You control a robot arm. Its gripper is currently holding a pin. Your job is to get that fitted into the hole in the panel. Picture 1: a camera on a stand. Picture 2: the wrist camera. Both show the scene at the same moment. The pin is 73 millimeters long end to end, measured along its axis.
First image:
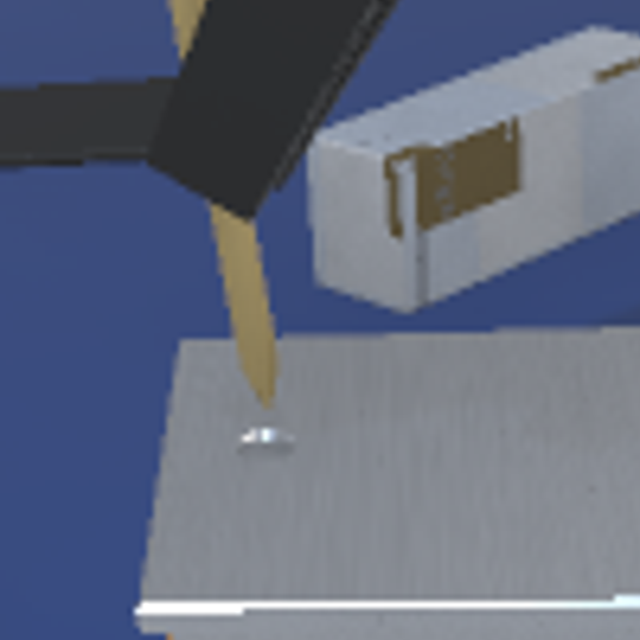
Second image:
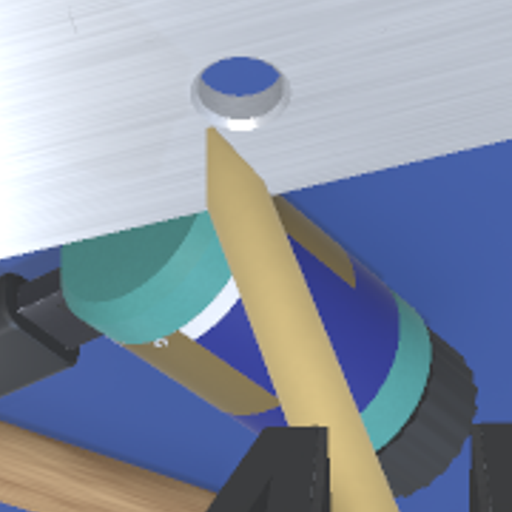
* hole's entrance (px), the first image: (265, 445)
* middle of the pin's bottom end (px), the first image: (268, 409)
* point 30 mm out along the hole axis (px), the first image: (247, 213)
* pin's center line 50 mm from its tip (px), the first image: (203, 66)
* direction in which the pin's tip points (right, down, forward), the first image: [0.22, 0.86, 0.46]
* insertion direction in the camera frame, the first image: [0.11, 0.96, 0.25]
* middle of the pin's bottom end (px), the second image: (210, 129)
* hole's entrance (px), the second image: (240, 94)
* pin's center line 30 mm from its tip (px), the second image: (333, 444)
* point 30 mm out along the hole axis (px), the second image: (251, 414)
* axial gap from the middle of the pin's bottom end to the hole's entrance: 3.6 mm
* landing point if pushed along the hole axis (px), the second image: (209, 96)
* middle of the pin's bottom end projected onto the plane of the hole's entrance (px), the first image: (270, 436)

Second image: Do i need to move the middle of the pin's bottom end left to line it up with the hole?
no

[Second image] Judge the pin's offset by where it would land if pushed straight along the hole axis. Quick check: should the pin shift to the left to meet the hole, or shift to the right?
It should shift to the right.

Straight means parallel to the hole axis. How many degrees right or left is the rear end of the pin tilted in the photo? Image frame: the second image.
15° right.

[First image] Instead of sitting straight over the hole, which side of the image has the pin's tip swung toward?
Right

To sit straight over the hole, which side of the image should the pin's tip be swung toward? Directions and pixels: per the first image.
Left
